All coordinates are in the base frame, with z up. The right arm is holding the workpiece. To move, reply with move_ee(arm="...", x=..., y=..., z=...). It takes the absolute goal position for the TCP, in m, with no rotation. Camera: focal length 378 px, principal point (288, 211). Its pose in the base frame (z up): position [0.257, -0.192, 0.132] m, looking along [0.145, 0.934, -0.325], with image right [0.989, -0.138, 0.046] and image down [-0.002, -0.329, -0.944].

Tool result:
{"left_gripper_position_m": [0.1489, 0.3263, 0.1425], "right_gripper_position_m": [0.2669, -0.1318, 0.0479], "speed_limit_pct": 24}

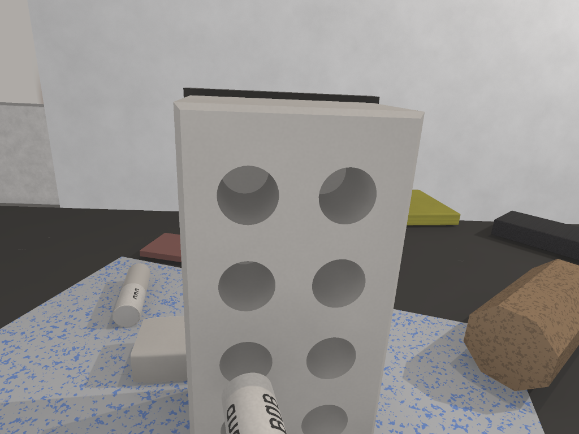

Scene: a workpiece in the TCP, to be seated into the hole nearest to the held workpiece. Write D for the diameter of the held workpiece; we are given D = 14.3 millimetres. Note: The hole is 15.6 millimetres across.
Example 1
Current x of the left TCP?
0.1489 m

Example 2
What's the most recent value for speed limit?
24%
